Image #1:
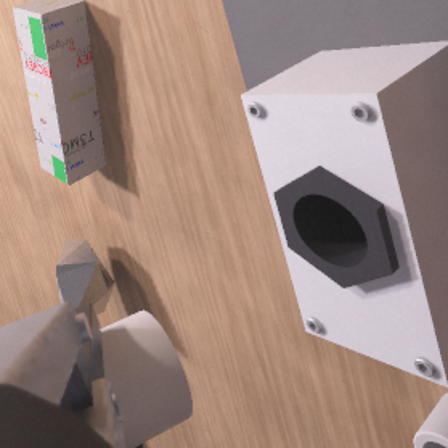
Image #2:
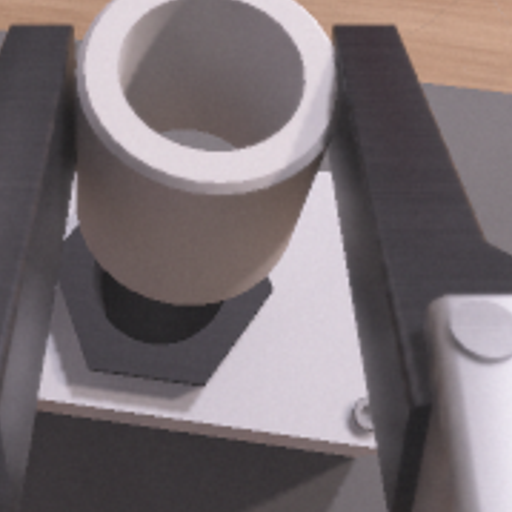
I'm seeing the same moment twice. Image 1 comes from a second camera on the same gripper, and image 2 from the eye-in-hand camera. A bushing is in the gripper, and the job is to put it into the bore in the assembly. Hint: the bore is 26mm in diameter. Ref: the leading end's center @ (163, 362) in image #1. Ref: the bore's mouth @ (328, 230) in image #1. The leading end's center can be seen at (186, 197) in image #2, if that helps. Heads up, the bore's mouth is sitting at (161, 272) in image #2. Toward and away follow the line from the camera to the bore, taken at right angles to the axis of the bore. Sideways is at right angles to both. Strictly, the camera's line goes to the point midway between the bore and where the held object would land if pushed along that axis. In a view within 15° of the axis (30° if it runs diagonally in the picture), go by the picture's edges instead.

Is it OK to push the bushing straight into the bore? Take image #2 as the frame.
No. Tilt the bushing's back end 6 deg left and 12 deg down in the image, pivoting on its leading end. Move the bushing 0.0061 m left and 0.0064 m up in the image. Then guide it straight in.
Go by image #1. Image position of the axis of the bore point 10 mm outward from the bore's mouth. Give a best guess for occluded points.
(311, 245)
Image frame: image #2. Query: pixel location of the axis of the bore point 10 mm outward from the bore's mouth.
(159, 262)
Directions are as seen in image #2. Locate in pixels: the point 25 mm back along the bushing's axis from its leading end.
(210, 75)
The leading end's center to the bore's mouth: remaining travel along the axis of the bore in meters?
0.0806 m
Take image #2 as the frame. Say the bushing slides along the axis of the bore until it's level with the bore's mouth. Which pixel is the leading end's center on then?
(193, 307)
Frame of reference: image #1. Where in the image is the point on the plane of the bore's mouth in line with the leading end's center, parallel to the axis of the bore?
(338, 214)
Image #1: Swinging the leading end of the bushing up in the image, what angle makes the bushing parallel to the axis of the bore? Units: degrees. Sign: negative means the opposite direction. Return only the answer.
12
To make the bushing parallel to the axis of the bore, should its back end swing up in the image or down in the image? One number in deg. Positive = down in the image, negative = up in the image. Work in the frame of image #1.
12
